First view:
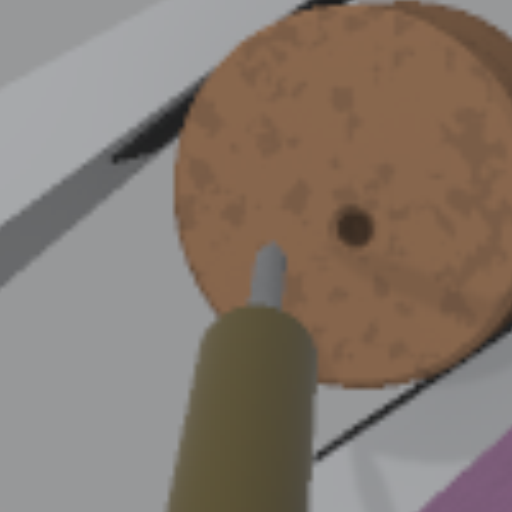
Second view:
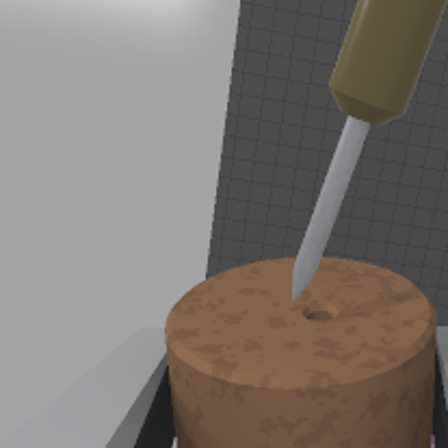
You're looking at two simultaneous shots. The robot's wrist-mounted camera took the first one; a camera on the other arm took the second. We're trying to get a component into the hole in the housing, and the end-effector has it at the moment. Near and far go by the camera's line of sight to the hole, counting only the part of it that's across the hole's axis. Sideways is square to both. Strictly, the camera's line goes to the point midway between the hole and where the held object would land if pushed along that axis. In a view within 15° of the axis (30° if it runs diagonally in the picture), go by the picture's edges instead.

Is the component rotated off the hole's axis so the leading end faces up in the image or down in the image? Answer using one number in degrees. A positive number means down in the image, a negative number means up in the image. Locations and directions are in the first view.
-18
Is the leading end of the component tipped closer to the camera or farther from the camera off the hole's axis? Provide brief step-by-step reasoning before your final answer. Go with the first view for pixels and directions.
Leading end at [273, 243]
30 mm back along its center line: [252, 400]
If it were straight, that would be at [114, 307]
The difference has a component of 77.4 px closer to the camera
At about 13.4 px/mm, that's 77.4 / 13.4 = 5.8 mm
Its rear end leans asin(5.8 / 30) = 11° that way, so its leading end points farther from the camera
Answer: Farther
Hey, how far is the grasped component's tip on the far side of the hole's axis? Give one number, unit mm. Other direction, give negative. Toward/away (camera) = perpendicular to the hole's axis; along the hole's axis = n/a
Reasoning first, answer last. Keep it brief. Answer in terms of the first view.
The first view: leading end at [273, 243], hole at [352, 230]
The second view: leading end at [293, 300], hole at [320, 312]
Let g be the gap along the axis, d the offset away from the first view's camera, and s the offset downward in the first view
s ≈ -1.6 mm
In the first view it looks 6.4 mm out along the axis: 0.34 g + 0.94 d + 0.01 s = 6.4
In the second view it looks 1.4 mm out along the axis: 0.89 g - 0.45 d - 0.12 s = 1.4
Solving: g = 4.1 mm, d = 5.4 mm
Answer: +5.4
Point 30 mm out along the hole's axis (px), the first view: [213, 290]
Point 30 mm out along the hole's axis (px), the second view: [314, 55]
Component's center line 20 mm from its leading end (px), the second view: [355, 130]
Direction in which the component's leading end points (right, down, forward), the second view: [-0.35, 0.91, 0.23]
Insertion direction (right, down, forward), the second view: [-0.01, 0.93, 0.37]
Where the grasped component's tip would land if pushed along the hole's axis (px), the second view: [294, 332]
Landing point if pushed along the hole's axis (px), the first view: [290, 236]
